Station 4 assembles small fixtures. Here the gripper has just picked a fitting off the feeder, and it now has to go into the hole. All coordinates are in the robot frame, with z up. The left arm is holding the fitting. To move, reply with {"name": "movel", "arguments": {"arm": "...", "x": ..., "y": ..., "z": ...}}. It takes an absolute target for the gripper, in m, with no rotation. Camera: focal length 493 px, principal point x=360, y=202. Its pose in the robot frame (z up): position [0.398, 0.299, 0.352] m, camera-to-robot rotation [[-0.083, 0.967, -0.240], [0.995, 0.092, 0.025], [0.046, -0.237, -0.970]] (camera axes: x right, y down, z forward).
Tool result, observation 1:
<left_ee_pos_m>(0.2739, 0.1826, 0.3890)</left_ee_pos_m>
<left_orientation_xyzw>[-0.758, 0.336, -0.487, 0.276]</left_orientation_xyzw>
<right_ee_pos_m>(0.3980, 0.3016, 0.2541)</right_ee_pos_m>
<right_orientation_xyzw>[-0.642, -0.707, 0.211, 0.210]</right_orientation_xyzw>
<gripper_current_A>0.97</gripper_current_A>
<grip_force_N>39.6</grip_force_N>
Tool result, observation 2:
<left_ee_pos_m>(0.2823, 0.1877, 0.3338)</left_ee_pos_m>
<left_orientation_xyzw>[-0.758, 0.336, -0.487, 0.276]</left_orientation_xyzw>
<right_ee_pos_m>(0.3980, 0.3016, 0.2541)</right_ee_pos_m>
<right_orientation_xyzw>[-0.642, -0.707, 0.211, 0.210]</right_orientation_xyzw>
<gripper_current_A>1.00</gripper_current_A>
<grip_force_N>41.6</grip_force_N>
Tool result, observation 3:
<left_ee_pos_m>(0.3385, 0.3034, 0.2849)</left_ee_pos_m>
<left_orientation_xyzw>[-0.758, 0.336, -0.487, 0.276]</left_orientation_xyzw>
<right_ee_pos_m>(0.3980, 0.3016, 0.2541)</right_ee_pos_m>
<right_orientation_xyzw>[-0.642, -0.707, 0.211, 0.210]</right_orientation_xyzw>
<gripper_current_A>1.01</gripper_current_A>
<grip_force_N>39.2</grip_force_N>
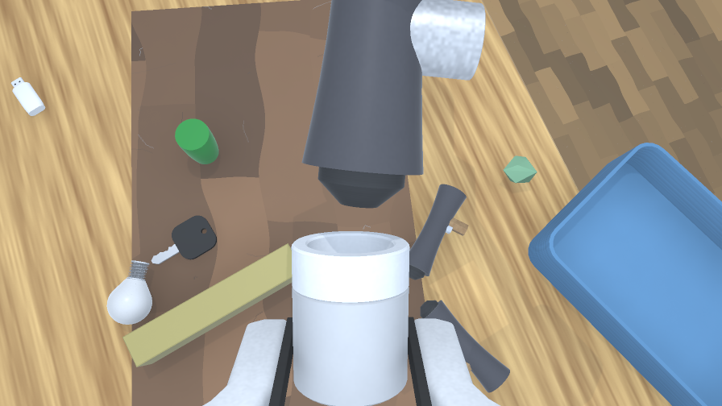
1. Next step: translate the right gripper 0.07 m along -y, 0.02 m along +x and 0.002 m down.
{"name": "movel", "arguments": {"arm": "right", "x": 0.4180, "y": 0.2316, "z": 0.2521}}

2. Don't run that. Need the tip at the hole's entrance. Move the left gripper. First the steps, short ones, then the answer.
Now at (0.3385, 0.3034, 0.2849)
Move by (0.0059, -0.0008, -0.0046)
x: 0.3385 + 0.0059 = 0.3444
y: 0.3034 - 0.0008 = 0.3026
z: 0.2849 - 0.0046 = 0.2803
=> {"name": "movel", "arguments": {"arm": "left", "x": 0.3444, "y": 0.3026, "z": 0.2803}}

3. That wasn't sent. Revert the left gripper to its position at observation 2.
{"name": "movel", "arguments": {"arm": "left", "x": 0.2823, "y": 0.1877, "z": 0.3338}}
